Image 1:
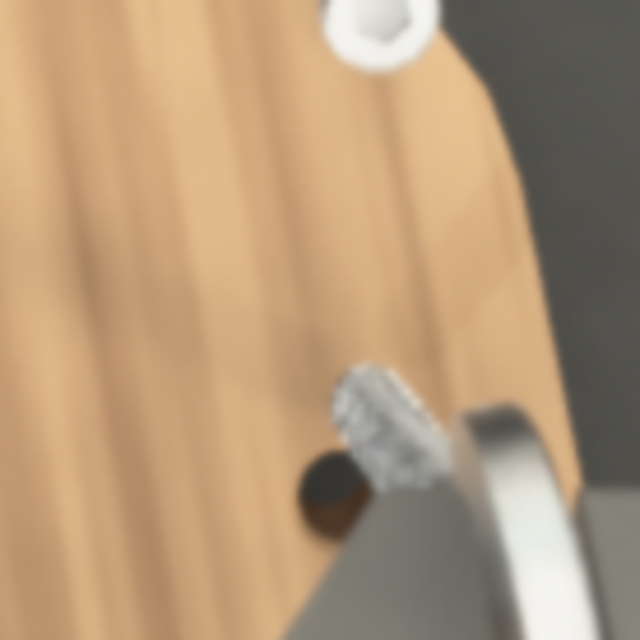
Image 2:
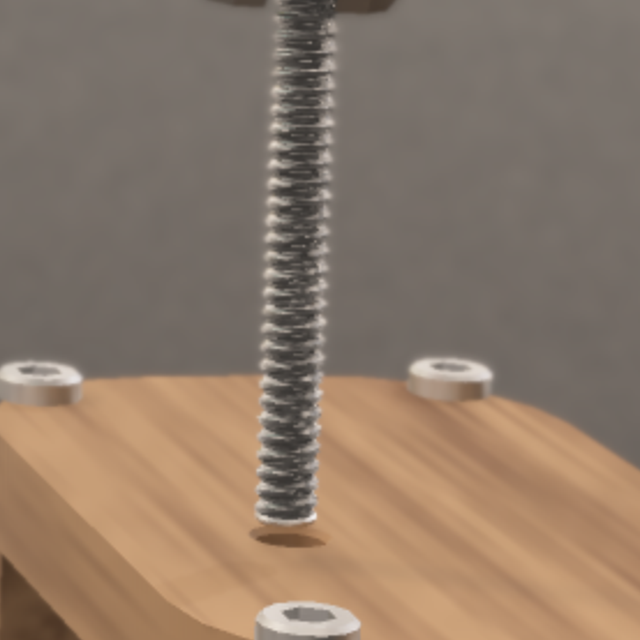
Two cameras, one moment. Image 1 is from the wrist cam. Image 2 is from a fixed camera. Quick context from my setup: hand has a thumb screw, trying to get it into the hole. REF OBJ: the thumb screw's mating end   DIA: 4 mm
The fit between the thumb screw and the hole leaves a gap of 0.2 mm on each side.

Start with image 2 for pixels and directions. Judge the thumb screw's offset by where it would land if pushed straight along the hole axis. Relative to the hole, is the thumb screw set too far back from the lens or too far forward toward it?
Too far forward toward the lens, 5.1 mm.
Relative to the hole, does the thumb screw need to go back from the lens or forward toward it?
Back from the lens, 5.1 mm.
